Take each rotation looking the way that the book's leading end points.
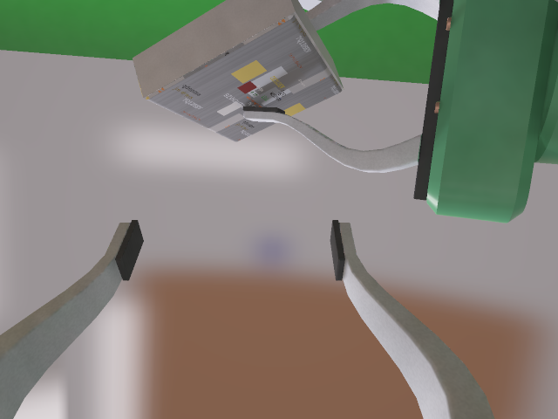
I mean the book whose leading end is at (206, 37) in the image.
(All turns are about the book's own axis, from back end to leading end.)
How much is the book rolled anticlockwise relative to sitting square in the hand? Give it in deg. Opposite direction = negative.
-28
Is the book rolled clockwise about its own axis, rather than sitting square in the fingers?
Yes
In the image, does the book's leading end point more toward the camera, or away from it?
Toward
